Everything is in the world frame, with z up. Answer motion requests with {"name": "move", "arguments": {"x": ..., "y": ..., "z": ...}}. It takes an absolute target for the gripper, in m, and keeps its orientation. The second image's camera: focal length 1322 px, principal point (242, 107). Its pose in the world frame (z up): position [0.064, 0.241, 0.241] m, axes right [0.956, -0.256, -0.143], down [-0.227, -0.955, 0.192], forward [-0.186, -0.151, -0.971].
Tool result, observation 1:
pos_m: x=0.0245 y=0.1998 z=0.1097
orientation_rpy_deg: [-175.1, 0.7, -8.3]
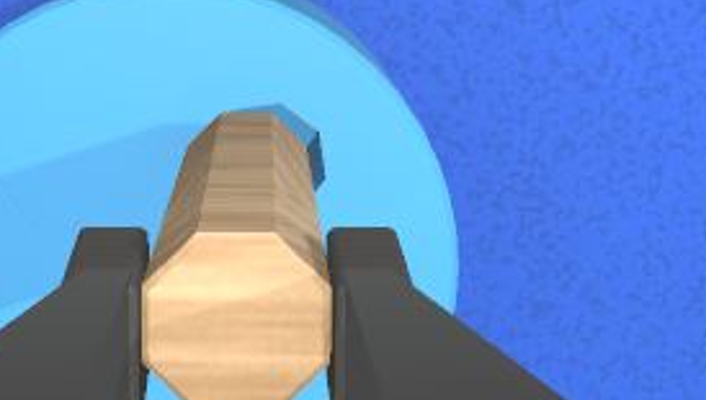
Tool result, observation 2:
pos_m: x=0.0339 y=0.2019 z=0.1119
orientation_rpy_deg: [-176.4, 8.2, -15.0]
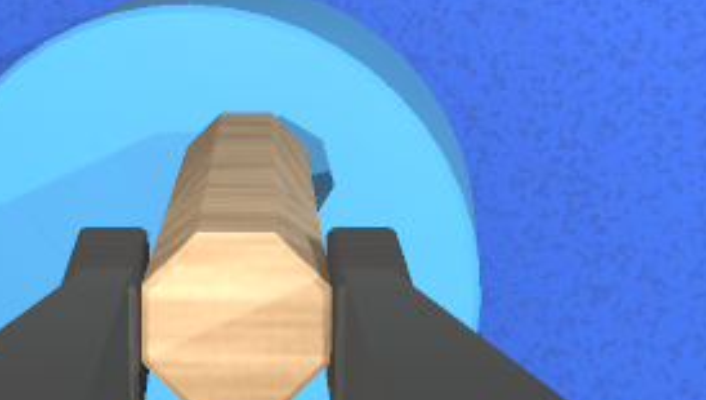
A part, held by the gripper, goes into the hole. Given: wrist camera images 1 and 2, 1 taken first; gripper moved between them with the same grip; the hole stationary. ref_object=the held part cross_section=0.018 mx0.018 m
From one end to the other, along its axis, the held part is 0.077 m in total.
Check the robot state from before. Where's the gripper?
x=0.0339 y=0.2019 z=0.1119
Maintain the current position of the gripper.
{"name": "move", "arguments": {"x": 0.0339, "y": 0.2019, "z": 0.1119}}
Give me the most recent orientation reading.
[-176.4, 8.2, -15.0]
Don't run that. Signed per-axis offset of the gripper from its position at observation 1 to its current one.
x=0.0094 y=0.0021 z=0.0022
